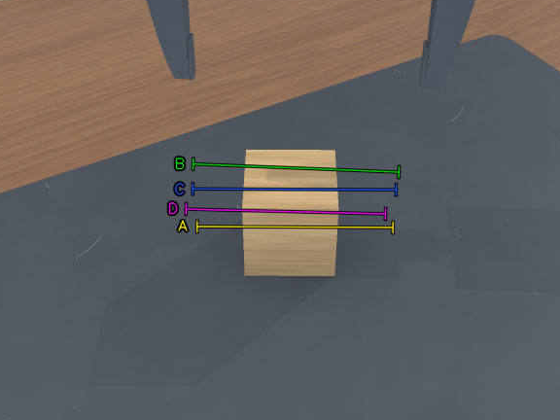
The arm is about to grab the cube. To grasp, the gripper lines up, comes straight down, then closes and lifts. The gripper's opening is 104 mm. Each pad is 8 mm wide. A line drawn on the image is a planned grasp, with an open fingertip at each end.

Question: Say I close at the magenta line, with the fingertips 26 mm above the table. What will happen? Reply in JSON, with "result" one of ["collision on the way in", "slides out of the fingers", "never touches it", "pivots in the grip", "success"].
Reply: {"result": "success"}
